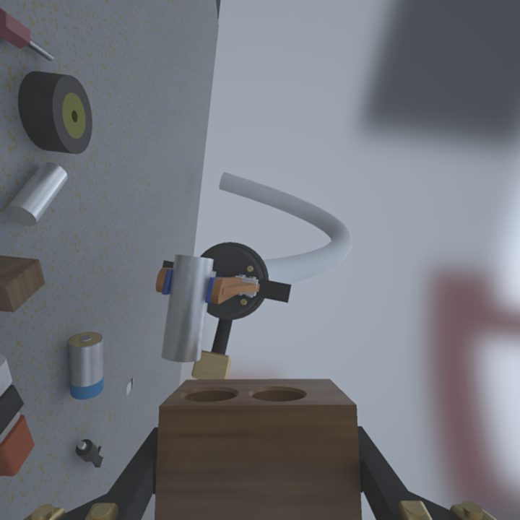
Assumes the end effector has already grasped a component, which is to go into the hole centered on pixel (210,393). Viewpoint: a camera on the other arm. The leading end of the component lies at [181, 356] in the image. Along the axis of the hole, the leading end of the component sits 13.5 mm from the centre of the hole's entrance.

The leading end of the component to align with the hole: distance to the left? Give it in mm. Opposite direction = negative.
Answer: -12.1

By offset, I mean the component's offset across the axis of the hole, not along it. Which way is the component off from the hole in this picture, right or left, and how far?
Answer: Left, 12.1 mm

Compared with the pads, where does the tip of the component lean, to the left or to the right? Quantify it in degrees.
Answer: Right, 3.8°

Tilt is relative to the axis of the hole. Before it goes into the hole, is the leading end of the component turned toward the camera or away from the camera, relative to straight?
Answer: away

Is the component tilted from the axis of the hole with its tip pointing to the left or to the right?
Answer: Left

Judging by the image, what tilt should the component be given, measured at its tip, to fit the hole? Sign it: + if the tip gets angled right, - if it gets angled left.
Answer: 6.0°

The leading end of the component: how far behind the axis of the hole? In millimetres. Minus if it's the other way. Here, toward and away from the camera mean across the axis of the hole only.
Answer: 7.3
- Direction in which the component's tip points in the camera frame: [-0.12, 0.99, -0.05]
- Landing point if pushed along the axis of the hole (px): [179, 390]
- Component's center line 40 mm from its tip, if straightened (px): [184, 262]
